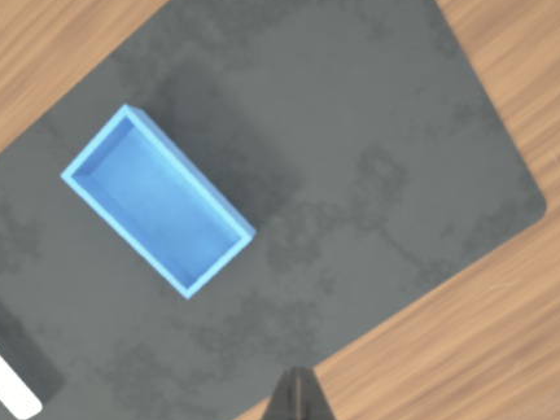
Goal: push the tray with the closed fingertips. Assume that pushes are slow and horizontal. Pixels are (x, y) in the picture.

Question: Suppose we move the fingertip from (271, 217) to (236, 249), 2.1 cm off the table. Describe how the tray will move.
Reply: It slides, and turns clockwise by about 15° (seen from above).
